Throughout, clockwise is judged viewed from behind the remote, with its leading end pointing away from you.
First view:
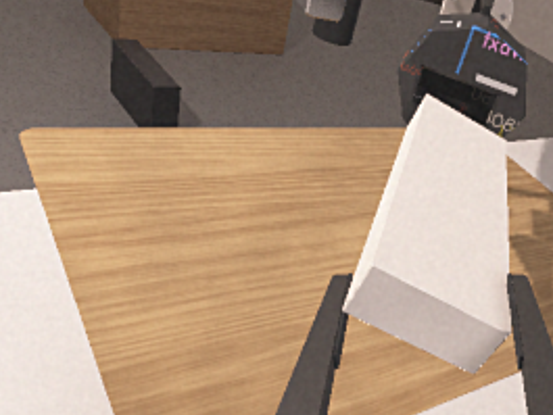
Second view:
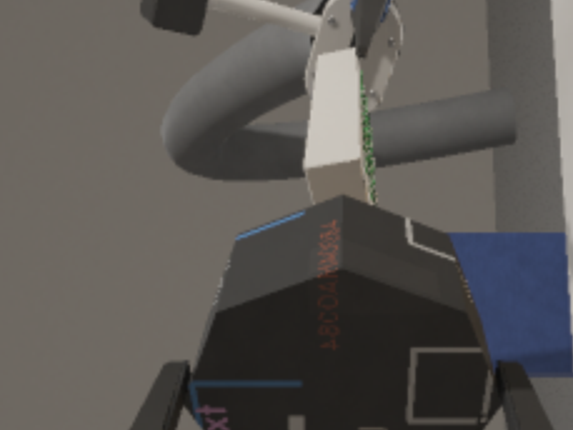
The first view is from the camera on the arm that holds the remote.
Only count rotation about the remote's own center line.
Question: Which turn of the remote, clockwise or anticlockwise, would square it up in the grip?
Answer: Anticlockwise
